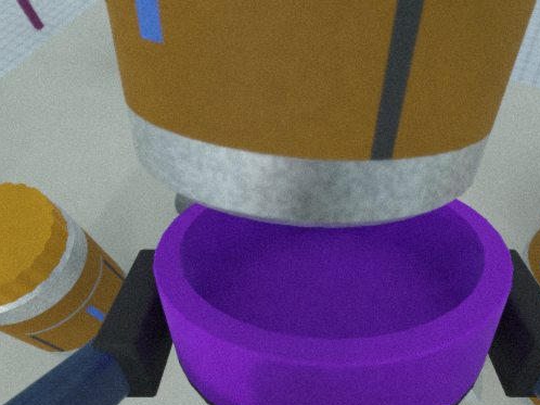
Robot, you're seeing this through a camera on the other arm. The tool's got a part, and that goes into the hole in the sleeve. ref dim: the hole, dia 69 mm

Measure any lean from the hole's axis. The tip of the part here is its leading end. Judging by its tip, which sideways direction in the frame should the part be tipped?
Right
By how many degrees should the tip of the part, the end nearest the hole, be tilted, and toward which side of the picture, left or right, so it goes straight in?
5° to the right
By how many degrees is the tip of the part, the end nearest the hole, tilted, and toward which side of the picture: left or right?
5° to the left
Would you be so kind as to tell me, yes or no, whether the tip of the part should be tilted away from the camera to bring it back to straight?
No
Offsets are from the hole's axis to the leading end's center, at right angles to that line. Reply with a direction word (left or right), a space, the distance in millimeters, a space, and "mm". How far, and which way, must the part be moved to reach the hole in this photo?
right 4.9 mm
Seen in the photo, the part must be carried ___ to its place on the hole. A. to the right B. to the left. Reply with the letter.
A
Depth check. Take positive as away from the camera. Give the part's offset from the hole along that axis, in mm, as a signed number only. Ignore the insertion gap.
-1.8
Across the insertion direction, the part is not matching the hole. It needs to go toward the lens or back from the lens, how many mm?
Back from the lens, 1.8 mm.
